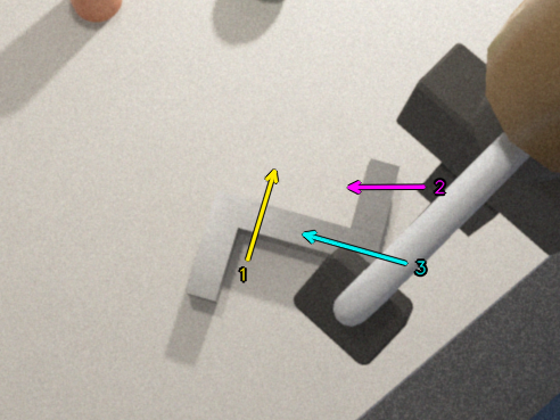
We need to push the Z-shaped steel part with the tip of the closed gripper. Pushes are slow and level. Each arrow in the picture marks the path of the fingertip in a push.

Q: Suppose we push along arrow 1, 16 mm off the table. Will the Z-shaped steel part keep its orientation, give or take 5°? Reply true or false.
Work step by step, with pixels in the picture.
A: The push goes from (247, 259) to (274, 171).
In the picture, it goes mostly up.
The center of mass is at (294, 231).
The push's line passes left of the center of mass.
Pushing up, left of the center of mass, turns it clockwise.
Answer: false
